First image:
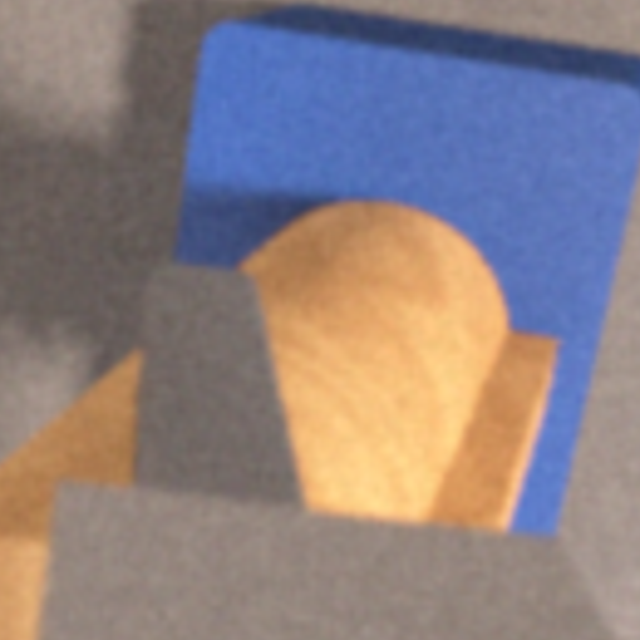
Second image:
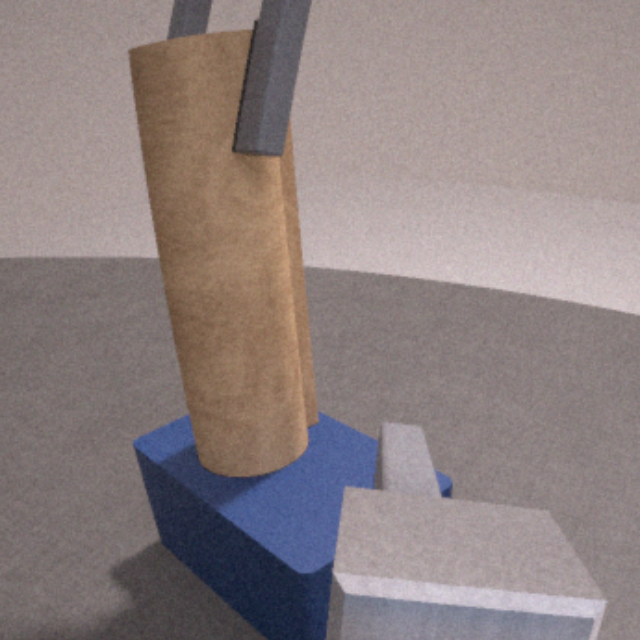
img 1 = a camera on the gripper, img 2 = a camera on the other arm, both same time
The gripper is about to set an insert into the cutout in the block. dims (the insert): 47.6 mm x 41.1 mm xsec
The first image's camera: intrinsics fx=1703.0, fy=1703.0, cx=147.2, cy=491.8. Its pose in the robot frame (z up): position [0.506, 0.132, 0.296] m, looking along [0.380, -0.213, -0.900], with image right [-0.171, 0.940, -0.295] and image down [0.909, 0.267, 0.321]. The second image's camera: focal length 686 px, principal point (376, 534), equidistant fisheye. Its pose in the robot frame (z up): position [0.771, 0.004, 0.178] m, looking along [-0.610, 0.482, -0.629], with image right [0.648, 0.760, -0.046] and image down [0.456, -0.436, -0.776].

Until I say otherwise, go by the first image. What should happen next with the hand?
It's lined up and straight, so push it straight in.
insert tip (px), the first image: (368, 338)
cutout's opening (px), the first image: (368, 337)
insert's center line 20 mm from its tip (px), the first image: (343, 373)
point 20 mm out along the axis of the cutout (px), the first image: (343, 372)
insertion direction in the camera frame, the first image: [0.30, -0.32, 0.90]
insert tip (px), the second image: (253, 445)
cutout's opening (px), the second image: (252, 445)
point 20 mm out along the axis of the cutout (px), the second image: (244, 397)
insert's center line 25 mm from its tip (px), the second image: (243, 384)
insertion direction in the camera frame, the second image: [0.05, 0.78, 0.63]
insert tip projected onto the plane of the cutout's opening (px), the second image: (253, 445)
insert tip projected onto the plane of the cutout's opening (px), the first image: (369, 338)
